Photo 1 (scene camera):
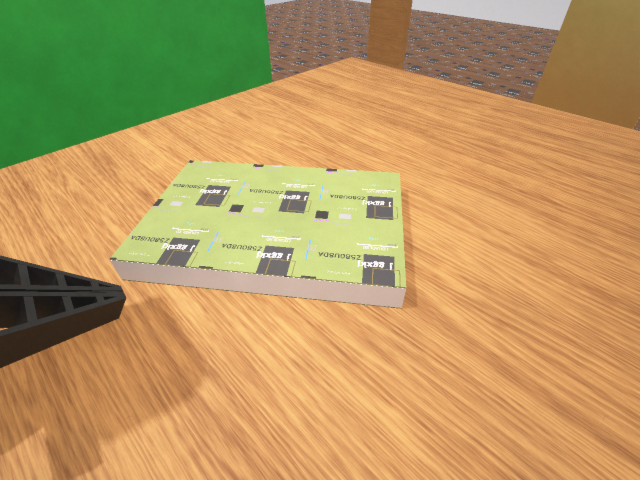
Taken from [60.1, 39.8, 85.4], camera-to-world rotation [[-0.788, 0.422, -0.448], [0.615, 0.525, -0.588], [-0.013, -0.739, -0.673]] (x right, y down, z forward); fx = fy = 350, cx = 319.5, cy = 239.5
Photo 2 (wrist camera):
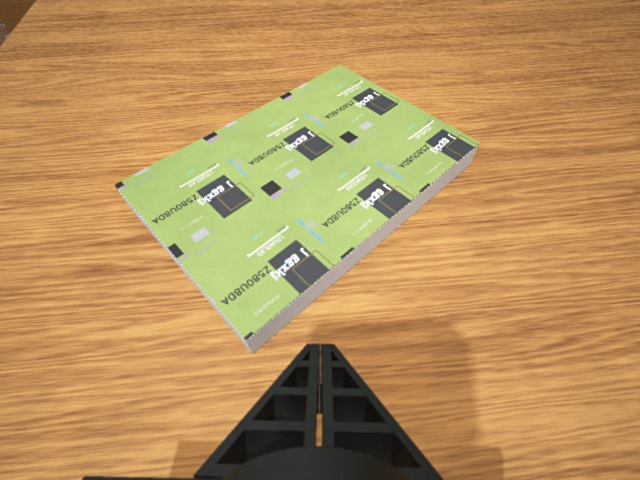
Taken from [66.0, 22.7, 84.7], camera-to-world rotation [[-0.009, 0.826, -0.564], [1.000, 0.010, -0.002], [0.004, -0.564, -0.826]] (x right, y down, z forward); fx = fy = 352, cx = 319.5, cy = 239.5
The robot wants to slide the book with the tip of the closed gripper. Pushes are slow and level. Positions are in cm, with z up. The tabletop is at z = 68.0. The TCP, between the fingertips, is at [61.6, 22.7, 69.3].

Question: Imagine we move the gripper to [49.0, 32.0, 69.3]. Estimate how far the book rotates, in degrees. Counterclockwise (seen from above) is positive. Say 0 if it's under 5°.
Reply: 0
